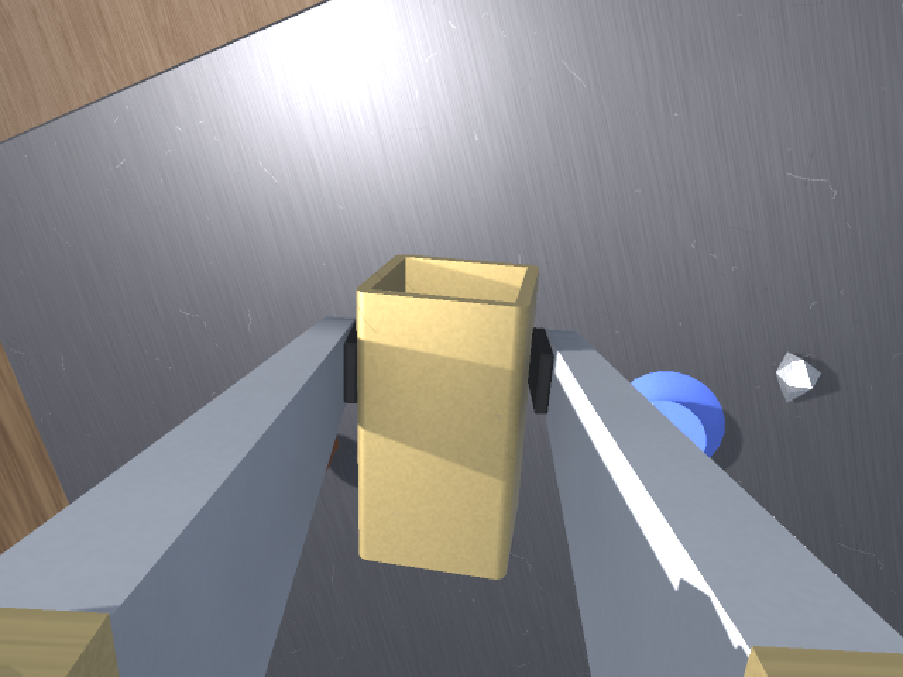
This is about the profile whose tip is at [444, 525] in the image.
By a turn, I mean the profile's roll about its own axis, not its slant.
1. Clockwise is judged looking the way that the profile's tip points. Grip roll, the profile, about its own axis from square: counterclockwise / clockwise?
clockwise
